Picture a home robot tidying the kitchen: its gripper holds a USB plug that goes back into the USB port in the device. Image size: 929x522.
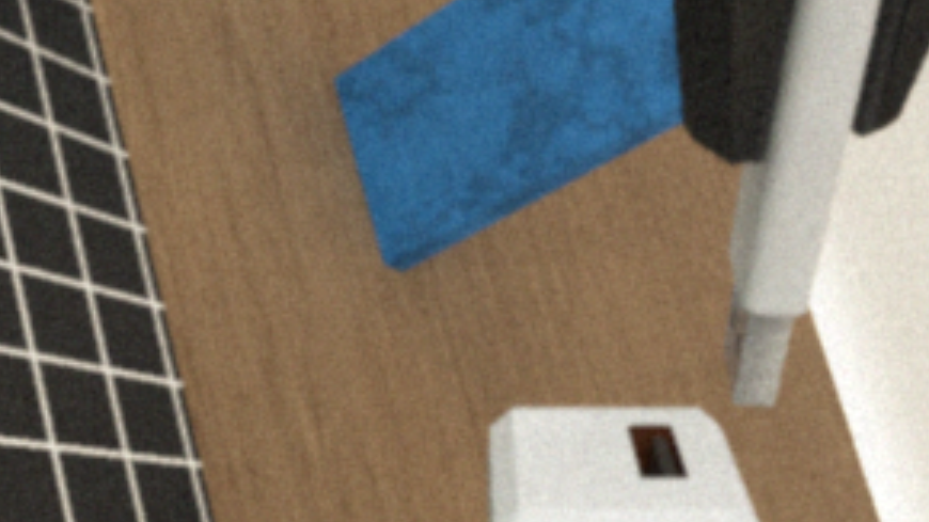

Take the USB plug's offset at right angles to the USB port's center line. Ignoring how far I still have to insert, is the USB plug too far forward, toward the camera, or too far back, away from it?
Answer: It's too far back.
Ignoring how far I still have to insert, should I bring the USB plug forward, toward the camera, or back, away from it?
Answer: I should bring it forward.
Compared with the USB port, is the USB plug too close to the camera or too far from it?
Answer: Too far
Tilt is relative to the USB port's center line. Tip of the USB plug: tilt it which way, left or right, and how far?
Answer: 3° to the right
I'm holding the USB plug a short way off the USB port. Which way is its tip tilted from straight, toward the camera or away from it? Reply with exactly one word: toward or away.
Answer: away
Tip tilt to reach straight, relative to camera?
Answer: 10° toward the camera.
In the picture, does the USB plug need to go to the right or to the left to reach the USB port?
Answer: It needs to go to the left.
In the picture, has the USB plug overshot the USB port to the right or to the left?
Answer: It has overshot to the right.
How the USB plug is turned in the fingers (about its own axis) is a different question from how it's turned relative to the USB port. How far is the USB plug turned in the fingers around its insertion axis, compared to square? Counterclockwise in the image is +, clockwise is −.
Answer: -31°
